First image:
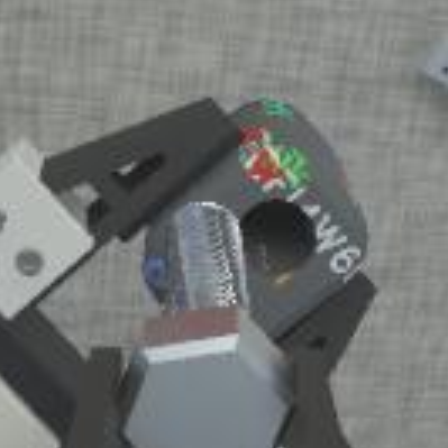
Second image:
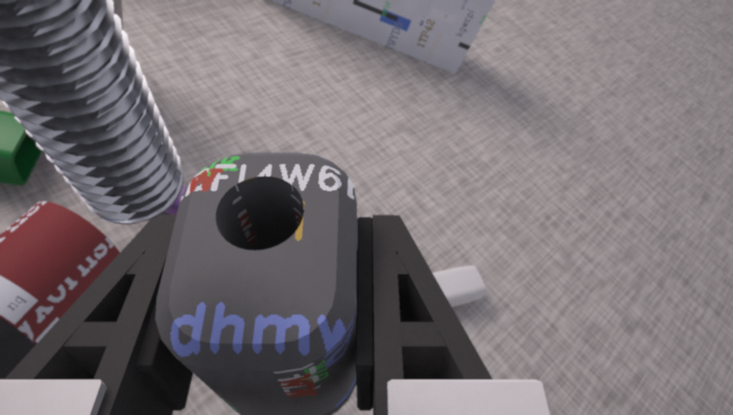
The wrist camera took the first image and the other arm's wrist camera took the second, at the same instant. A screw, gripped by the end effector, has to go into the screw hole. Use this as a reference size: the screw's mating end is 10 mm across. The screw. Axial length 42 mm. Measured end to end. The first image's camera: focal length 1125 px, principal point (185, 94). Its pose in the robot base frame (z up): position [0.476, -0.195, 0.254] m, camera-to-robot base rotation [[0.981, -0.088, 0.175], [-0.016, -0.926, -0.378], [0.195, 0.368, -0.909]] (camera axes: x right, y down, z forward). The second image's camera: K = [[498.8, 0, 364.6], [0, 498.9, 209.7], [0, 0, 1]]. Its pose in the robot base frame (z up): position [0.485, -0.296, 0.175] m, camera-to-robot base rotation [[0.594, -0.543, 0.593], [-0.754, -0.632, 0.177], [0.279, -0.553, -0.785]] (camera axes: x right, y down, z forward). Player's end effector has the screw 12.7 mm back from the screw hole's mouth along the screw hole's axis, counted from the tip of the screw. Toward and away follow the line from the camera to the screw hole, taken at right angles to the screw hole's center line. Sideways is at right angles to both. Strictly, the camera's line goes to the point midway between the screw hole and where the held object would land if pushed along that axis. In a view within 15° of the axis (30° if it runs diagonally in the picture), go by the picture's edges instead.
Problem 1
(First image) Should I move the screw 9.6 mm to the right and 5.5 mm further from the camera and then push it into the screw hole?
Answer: Not yet. Swing the screw's back end 6 degrees nearer to the camera, pivoting on its leading end. Then make that move, and push it straight in.
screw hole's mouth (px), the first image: (275, 238)
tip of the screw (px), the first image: (203, 235)
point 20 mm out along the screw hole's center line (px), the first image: (285, 289)
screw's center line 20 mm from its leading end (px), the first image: (204, 308)
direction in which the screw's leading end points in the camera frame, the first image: [0.01, -0.29, 0.96]
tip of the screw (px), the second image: (136, 184)
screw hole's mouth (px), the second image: (260, 211)
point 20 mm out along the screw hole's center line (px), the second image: (223, 99)
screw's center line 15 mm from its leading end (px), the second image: (73, 80)
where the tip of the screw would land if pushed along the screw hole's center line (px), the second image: (175, 243)
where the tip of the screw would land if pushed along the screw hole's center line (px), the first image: (204, 206)

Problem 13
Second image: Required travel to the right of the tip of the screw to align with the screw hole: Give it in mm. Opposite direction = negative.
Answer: 11.1
